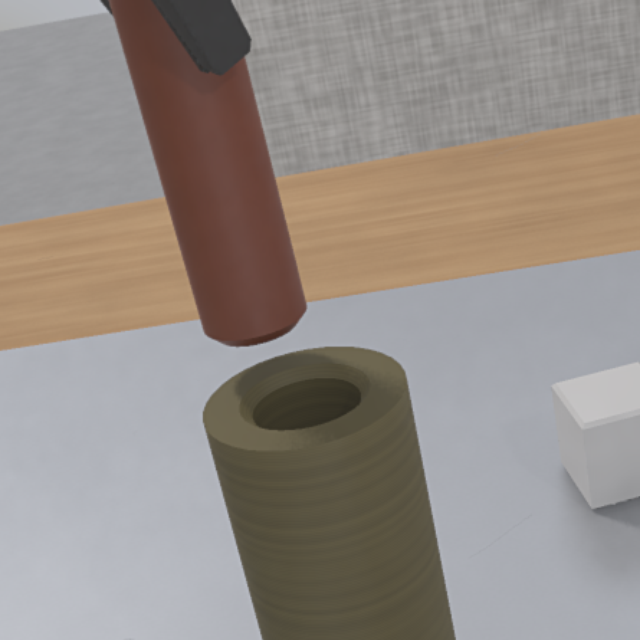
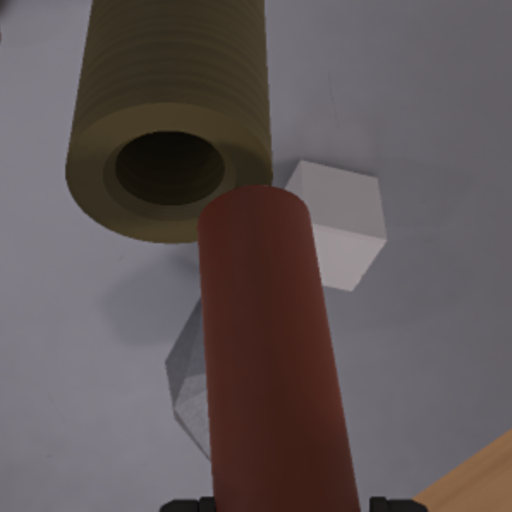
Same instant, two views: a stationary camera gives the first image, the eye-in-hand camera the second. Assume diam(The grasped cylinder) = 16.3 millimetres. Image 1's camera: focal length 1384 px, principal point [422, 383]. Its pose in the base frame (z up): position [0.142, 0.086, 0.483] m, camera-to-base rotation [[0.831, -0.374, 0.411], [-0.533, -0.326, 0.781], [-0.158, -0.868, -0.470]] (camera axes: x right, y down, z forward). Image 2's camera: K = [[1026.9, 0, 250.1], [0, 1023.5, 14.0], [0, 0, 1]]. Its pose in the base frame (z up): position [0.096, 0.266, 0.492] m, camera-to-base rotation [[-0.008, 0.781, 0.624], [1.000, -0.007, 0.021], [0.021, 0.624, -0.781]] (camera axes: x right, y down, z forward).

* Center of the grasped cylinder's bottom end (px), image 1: [258, 329]
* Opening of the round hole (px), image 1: [304, 395]
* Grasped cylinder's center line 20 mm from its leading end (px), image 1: [225, 207]
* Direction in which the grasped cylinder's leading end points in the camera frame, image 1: [0.19, 0.89, 0.42]
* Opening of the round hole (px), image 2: [169, 177]
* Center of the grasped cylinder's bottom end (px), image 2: [252, 213]
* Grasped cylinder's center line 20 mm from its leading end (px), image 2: [266, 332]
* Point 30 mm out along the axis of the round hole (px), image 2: [159, 353]
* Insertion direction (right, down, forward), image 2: [-0.02, -0.62, 0.78]
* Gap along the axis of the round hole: 7 mm
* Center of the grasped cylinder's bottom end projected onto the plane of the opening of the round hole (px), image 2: [251, 176]
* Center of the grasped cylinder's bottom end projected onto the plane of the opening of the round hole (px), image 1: [268, 369]

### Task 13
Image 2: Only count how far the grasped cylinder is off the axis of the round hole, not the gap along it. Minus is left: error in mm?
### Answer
12 mm

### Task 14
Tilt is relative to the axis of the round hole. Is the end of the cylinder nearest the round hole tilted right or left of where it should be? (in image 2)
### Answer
left

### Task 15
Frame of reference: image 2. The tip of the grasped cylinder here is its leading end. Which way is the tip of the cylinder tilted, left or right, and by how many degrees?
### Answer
Left, 3.8 degrees

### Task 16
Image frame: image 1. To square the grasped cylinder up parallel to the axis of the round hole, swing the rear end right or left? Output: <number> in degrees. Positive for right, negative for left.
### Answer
+1.4
